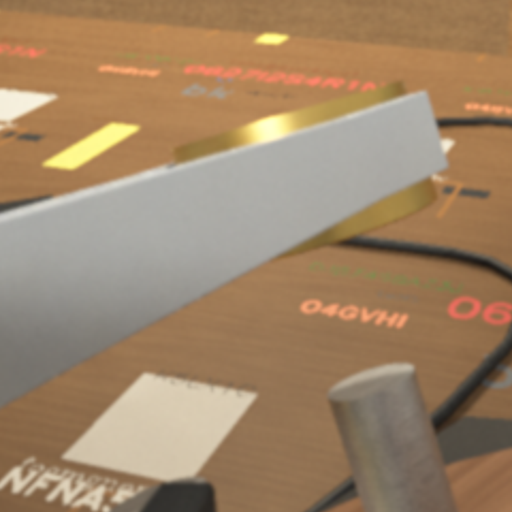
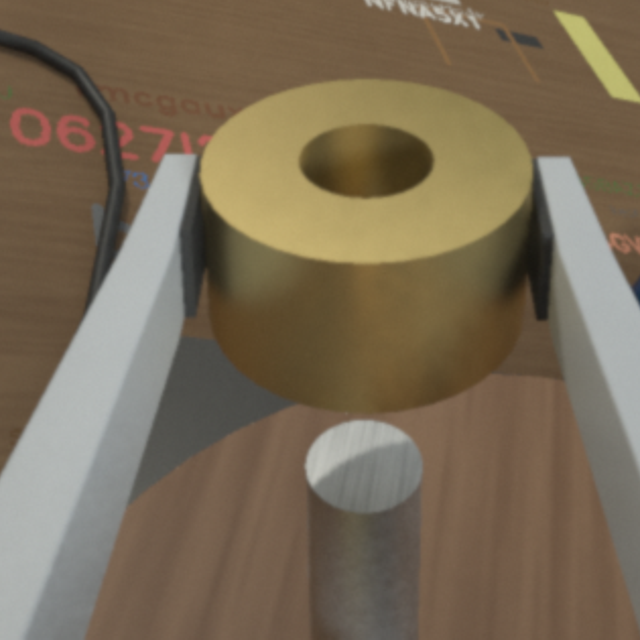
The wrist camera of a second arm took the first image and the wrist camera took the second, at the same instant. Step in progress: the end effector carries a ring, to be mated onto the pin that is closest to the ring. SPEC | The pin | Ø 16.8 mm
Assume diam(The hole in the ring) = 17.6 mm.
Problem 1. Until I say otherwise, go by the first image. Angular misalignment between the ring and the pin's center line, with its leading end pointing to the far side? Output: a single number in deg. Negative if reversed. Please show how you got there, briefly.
If it were straight, the ring would be seen about 83° from end-on
It's seen about 84° from end-on
Its back end leans 84 - 83 = 1° to the far side, so its leading end points to the near side
So: -1
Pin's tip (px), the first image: (370, 381)
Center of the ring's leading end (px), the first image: (325, 231)
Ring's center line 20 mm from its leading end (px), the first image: (291, 124)
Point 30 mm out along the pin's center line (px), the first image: (322, 227)
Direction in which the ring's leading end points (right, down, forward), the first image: [0.28, 0.95, 0.13]
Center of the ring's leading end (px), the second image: (366, 298)
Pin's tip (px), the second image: (364, 464)
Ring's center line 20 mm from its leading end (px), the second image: (366, 171)
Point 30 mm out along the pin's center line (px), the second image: (364, 294)
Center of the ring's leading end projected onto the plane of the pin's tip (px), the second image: (366, 463)
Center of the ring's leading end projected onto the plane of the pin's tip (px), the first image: (372, 381)
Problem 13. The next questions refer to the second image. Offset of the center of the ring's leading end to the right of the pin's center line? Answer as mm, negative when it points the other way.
+0.3
